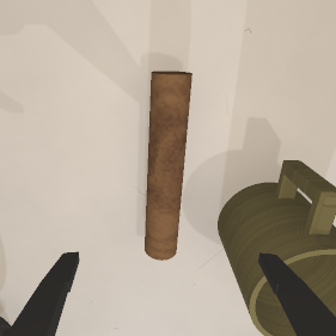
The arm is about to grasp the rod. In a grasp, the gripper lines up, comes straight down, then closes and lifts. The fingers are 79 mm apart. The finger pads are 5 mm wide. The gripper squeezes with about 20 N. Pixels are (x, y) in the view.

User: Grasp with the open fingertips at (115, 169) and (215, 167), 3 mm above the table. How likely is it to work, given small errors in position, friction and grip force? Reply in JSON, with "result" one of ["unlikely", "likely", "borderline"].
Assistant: {"result": "likely"}
